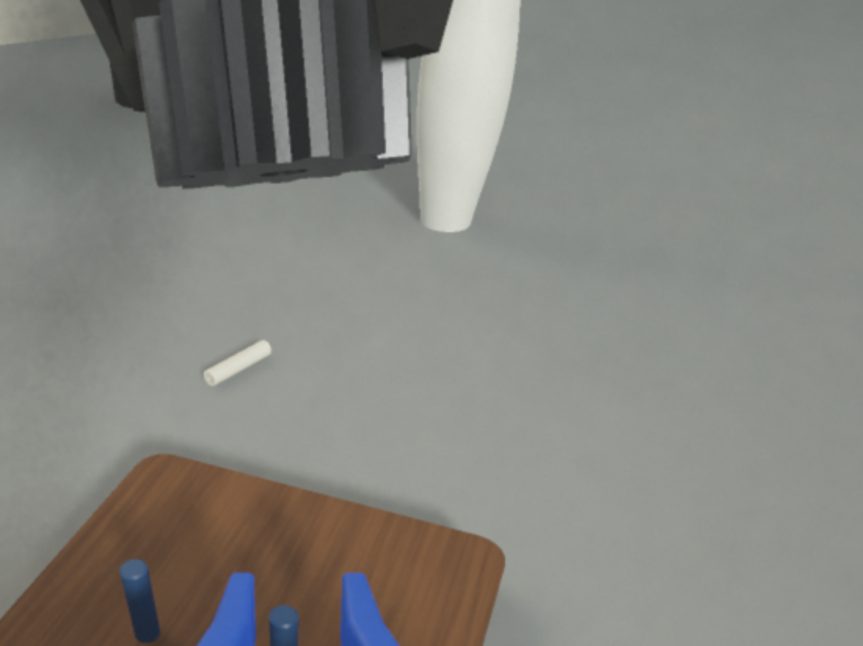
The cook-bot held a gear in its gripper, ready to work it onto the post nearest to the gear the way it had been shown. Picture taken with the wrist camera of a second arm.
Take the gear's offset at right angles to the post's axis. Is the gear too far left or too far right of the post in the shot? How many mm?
Right, 0.7 mm
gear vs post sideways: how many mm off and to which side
0.7 mm, right
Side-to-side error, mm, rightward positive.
0.7 mm
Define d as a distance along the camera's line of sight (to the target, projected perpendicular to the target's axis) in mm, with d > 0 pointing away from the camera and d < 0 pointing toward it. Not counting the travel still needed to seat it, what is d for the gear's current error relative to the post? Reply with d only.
1.3
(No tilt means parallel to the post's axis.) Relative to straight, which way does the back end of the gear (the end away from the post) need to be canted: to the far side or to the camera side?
Camera side
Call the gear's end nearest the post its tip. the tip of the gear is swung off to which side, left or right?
right
